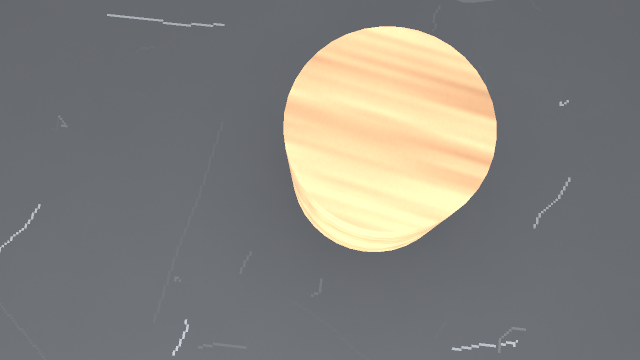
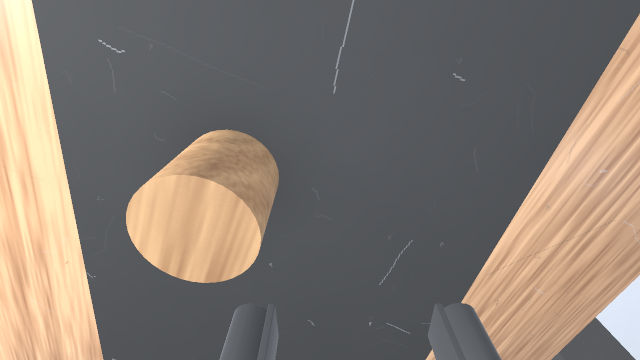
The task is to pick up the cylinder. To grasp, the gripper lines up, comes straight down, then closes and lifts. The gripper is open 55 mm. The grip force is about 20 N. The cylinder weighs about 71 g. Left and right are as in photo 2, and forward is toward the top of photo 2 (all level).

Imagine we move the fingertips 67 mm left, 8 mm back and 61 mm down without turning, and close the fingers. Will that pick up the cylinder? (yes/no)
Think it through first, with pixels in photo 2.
Open fingertips: (174, 232) and (272, 231)
Their height above the table: 16 mm
Way in: clear.
The fingers overlap it by 38 mm from their tips.
They meet a corner or a slope.
That's too steep for friction to hold.
Answer: no
